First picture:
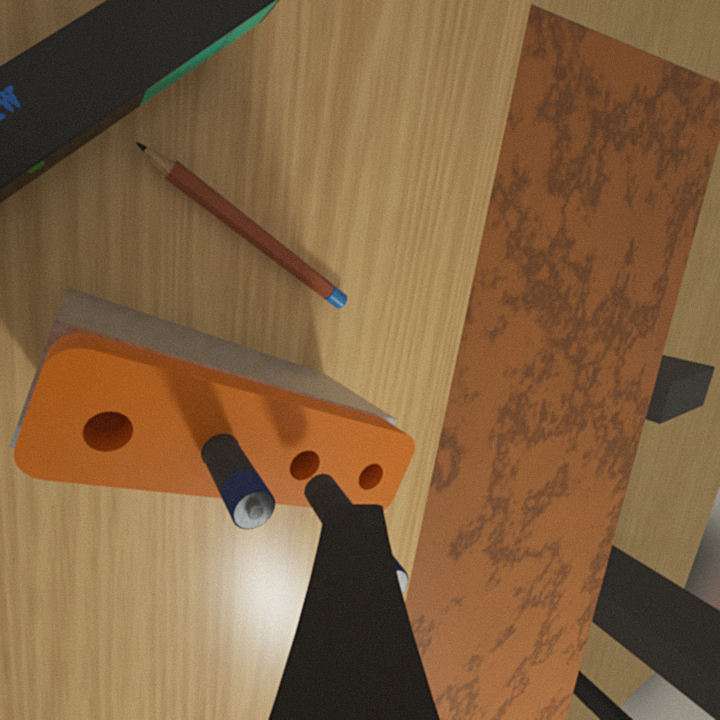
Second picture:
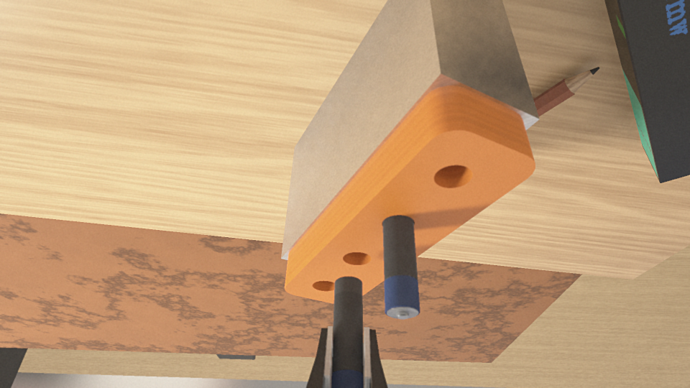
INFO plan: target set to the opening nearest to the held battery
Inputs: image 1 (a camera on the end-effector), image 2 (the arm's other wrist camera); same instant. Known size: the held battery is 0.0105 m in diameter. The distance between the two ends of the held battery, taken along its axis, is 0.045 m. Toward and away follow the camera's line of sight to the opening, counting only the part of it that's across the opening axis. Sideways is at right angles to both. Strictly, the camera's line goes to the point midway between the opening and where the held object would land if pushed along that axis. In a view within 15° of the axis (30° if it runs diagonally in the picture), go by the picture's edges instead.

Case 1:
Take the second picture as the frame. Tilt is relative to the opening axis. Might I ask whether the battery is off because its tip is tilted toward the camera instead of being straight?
No
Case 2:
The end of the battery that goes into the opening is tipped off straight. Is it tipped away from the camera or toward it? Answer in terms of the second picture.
away
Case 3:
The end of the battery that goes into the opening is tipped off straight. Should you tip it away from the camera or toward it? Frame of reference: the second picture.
toward
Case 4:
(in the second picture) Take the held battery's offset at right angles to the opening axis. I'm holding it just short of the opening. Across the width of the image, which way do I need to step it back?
To the right.
